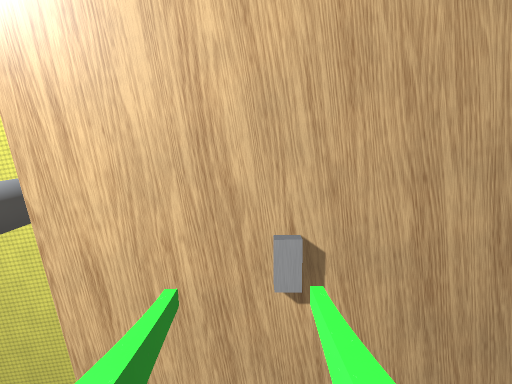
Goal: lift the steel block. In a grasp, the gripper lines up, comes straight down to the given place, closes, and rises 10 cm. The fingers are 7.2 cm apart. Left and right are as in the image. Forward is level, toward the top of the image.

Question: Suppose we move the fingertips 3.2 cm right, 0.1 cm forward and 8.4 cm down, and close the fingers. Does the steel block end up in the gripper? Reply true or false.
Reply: true

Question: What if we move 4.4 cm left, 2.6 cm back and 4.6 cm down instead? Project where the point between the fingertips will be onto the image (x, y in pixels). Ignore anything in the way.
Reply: (185, 296)

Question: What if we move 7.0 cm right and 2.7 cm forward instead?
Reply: (376, 248)

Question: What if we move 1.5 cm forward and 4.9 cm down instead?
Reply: (247, 241)

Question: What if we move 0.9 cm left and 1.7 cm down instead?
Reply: (229, 281)

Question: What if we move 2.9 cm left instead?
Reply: (191, 295)

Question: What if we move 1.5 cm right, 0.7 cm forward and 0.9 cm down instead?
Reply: (270, 275)

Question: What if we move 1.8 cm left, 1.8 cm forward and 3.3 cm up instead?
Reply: (197, 297)

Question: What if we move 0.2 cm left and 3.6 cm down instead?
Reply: (244, 268)
